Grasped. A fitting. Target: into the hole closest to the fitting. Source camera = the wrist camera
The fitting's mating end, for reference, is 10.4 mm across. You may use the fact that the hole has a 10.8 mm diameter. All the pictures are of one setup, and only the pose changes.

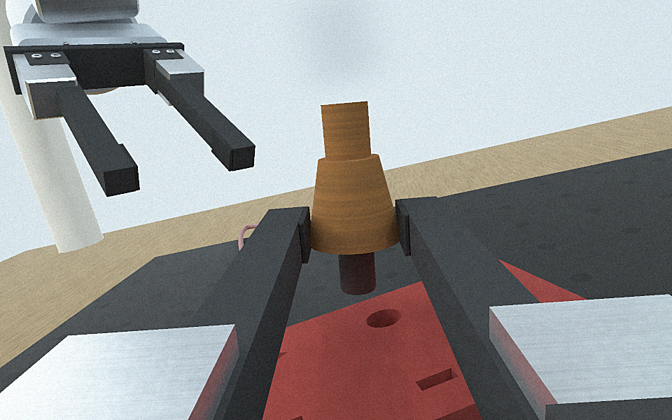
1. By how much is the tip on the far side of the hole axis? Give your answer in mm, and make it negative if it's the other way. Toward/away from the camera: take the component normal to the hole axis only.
0
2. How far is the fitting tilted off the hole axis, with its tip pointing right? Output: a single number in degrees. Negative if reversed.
-9
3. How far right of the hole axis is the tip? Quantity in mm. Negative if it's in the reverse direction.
-5
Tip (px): (358, 287)
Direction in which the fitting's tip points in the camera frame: [0.08, 0.97, 0.24]
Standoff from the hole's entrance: 11 mm

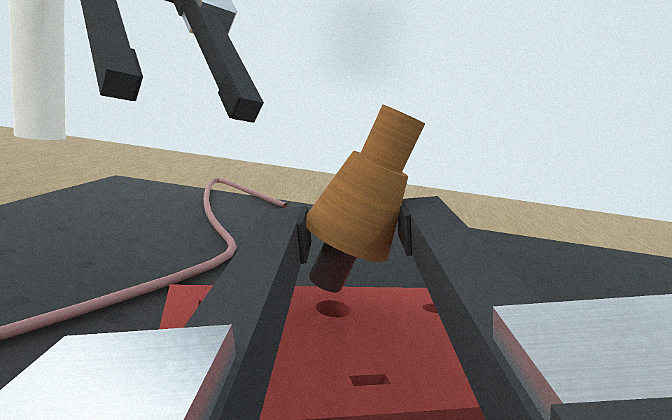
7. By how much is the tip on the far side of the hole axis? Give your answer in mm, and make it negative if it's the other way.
-1
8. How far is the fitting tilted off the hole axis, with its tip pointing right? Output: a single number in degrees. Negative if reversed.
-16
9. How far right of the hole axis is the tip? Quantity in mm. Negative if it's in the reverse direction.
-4
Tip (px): (324, 282)
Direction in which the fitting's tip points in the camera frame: [-0.40, 0.89, 0.22]
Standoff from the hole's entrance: 8 mm
